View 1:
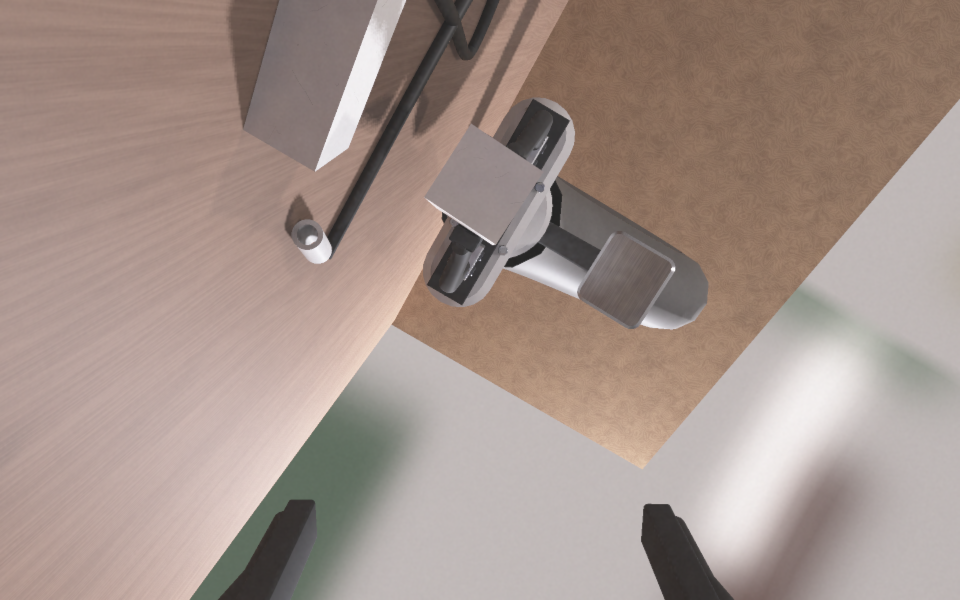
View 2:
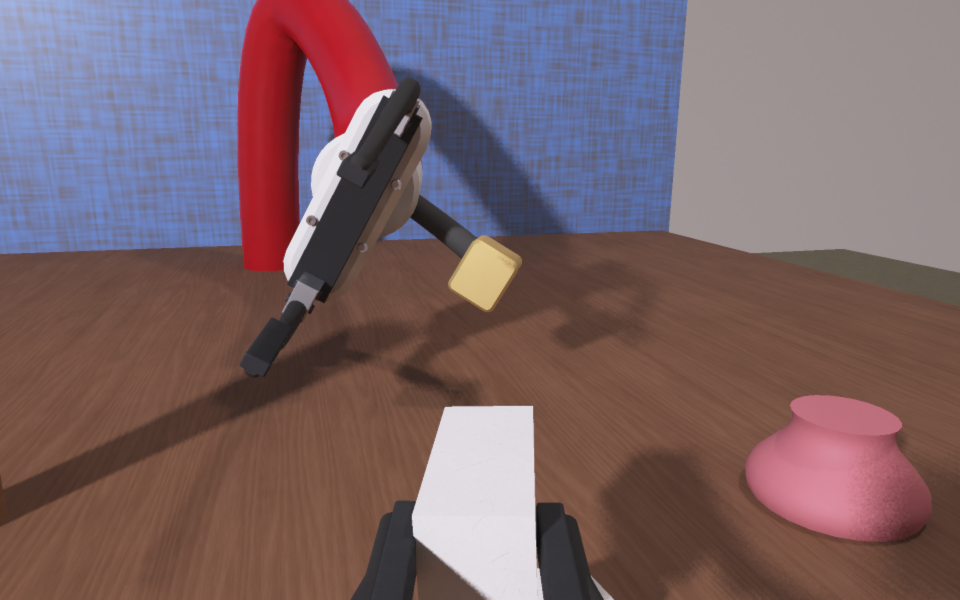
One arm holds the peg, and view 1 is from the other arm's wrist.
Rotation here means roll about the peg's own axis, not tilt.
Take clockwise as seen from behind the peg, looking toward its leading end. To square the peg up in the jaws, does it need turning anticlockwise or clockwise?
clockwise
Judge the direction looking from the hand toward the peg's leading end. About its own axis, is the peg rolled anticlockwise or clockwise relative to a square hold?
anticlockwise
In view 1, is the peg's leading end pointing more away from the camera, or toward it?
toward
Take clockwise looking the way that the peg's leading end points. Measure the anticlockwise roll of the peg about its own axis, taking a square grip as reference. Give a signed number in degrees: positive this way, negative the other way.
3
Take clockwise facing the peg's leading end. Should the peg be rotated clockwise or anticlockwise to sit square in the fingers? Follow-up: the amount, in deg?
anticlockwise, 3°
